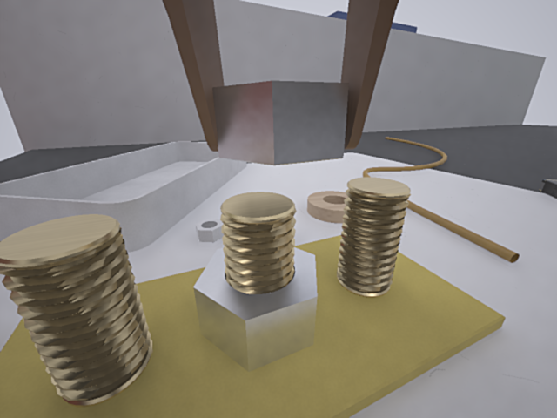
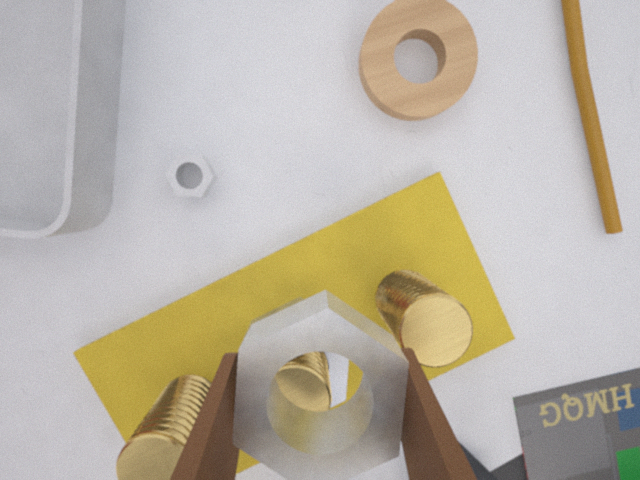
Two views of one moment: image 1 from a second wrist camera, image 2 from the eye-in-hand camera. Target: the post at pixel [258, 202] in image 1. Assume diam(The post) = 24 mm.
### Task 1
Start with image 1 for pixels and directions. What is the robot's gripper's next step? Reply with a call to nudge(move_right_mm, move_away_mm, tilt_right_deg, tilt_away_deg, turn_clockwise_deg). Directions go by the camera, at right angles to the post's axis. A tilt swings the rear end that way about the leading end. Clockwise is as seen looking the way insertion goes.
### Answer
nudge(-8.4, -15.3, 1, -1, 0)
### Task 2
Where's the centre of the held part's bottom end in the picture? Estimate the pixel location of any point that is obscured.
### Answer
(283, 153)
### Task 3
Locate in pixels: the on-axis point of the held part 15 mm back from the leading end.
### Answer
(282, 106)
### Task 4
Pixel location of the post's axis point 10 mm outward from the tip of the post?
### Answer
(257, 171)
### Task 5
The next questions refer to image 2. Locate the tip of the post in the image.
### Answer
(293, 401)
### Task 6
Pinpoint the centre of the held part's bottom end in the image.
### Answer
(319, 368)
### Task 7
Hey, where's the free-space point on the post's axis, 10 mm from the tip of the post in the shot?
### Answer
(293, 418)
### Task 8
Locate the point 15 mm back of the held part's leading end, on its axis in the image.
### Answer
(319, 393)
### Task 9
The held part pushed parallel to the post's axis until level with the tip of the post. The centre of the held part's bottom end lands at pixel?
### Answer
(317, 351)
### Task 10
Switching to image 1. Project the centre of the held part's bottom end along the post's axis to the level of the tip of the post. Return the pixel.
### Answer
(282, 187)
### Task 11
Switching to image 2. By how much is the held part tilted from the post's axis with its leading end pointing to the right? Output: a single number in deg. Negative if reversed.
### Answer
1
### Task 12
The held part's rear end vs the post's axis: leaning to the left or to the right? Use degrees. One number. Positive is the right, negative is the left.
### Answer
-1
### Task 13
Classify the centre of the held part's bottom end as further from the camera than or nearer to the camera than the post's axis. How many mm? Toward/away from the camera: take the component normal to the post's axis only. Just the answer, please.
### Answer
16 mm nearer
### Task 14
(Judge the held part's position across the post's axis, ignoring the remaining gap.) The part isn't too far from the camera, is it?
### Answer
No, it isn't.
